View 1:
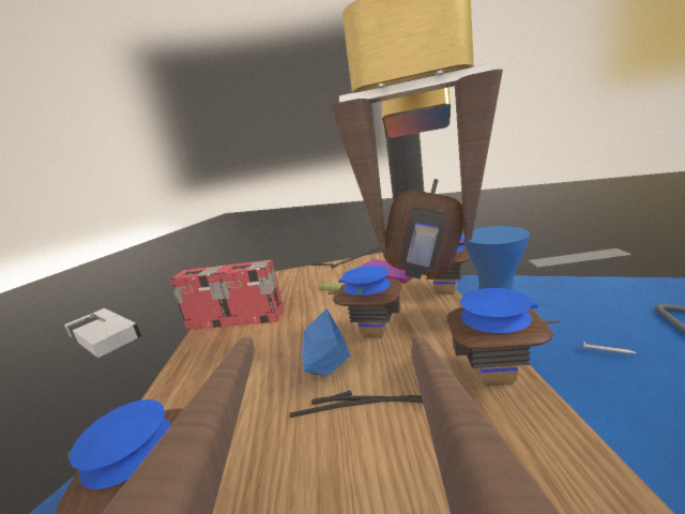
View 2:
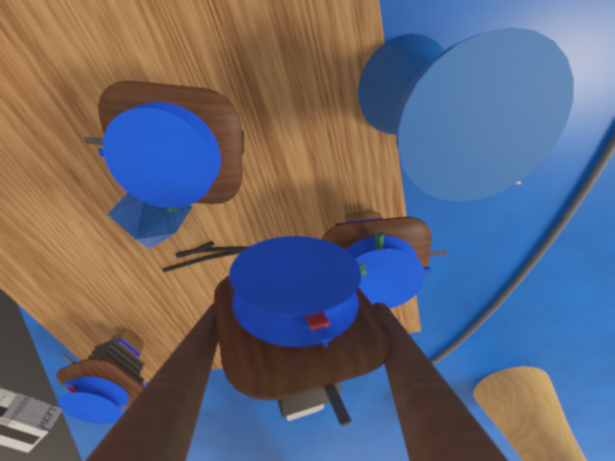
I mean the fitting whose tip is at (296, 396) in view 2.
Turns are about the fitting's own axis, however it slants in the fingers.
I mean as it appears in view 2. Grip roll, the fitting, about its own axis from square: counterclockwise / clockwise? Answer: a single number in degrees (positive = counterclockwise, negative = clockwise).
18
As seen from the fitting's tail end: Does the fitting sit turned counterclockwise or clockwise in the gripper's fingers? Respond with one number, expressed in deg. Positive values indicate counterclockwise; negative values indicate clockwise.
18
